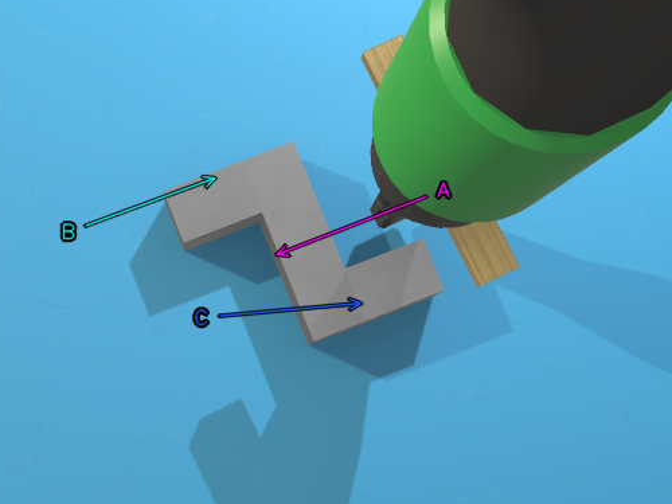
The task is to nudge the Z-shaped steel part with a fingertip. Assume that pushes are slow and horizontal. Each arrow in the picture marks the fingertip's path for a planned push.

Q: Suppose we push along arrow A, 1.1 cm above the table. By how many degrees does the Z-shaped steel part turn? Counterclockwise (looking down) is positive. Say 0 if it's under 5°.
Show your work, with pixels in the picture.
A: The push goes from (426, 196) to (277, 254).
In the picture, it goes mostly left.
The center of mass is at (300, 244).
The push's line passes through the center of mass.
Pushing left, through the center of mass, slides it with almost no turn.
Answer: 0
